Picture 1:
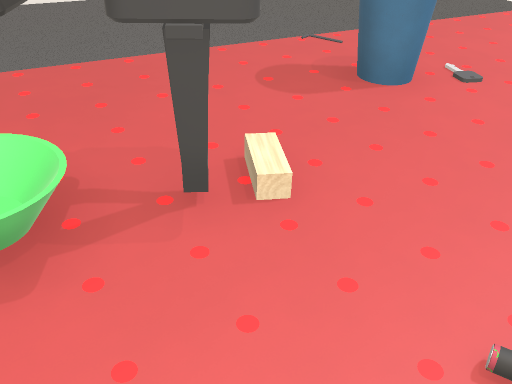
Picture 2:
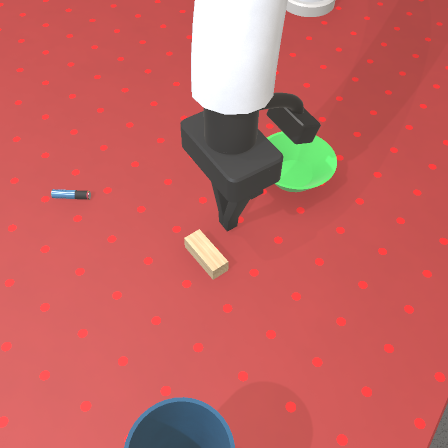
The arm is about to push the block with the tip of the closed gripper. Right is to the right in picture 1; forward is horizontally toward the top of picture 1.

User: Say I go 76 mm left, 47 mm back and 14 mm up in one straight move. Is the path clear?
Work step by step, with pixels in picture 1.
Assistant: Path of the gripper's tip: [196, 184] to [23, 207]
Height above the table: 8 mm to 22 mm
After 65 mm, a finger hits the bowl at [63, 173].
Answer: No
